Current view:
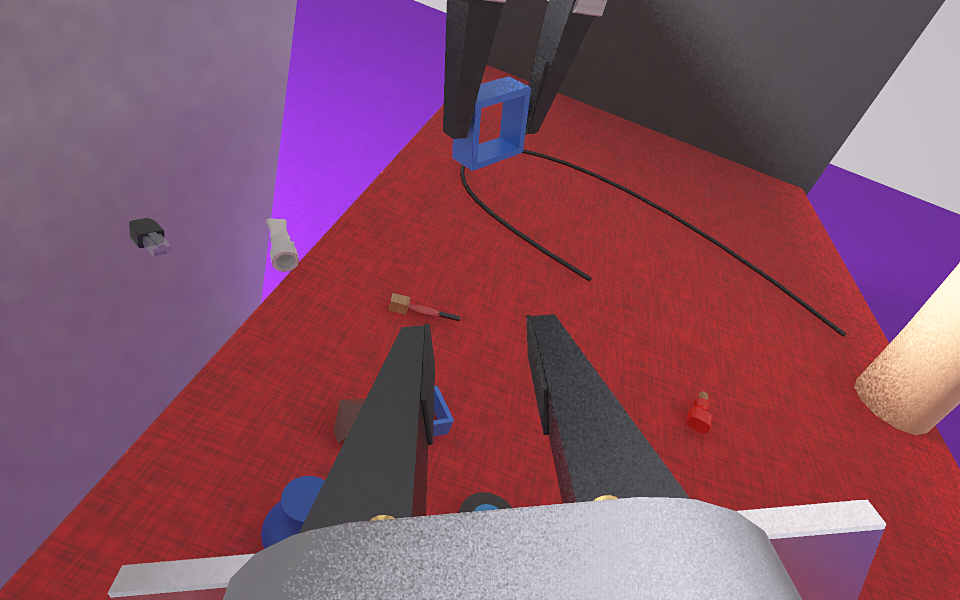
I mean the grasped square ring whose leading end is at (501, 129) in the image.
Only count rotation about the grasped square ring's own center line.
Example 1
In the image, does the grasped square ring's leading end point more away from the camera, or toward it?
toward
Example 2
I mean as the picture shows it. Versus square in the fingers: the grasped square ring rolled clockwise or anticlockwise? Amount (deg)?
13° anticlockwise
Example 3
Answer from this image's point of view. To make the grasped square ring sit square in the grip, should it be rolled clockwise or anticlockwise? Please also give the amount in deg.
13° clockwise
